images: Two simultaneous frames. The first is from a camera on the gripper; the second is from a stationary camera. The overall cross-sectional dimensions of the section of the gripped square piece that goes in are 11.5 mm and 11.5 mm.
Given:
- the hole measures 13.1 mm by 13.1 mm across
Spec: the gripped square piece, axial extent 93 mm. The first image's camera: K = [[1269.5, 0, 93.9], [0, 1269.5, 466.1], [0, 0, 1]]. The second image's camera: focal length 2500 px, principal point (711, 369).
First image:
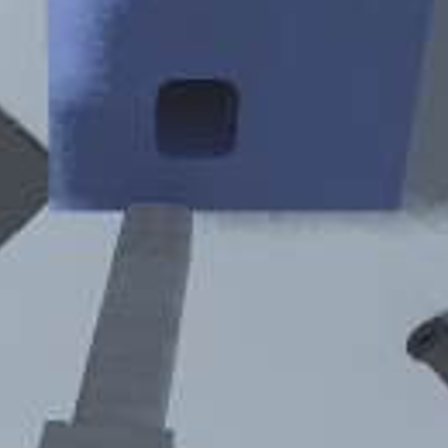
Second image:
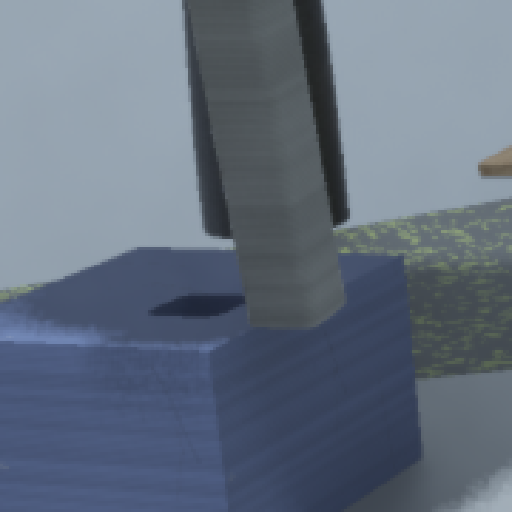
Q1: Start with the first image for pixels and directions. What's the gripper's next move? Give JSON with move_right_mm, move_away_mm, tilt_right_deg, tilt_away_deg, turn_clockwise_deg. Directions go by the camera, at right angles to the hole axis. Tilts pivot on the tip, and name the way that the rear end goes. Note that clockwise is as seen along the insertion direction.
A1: {"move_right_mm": 8.4, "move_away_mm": -18.8, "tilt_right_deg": 8, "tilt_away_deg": 1, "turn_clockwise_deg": 0}
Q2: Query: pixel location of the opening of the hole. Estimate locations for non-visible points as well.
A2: (196, 119)
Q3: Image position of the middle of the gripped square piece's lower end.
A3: (158, 235)
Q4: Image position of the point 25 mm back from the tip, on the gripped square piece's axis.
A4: (142, 311)
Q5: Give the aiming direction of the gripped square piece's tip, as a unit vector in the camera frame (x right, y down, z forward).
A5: [0.13, -0.61, 0.78]
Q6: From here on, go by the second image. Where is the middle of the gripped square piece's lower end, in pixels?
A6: (298, 312)
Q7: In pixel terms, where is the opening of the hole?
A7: (201, 305)
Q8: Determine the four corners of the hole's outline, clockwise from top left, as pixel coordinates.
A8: (139, 314), (187, 293), (262, 295), (215, 317)
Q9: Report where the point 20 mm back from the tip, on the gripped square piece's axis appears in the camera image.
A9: (273, 182)
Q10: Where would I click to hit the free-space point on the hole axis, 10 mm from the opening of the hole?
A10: (193, 239)
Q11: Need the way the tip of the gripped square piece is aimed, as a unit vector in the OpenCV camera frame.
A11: [0.11, 0.92, 0.39]
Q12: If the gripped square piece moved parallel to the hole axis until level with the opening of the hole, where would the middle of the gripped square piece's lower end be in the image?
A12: (298, 319)
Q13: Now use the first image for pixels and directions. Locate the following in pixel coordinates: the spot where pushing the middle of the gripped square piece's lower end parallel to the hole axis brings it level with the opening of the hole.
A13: (158, 232)
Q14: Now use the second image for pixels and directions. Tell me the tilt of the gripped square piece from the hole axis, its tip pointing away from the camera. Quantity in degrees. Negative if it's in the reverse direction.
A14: 6
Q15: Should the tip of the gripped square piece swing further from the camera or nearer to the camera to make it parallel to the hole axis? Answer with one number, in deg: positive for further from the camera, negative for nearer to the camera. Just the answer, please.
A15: -6
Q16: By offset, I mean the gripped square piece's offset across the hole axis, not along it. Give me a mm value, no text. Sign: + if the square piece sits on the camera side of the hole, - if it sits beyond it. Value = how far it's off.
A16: 15.3
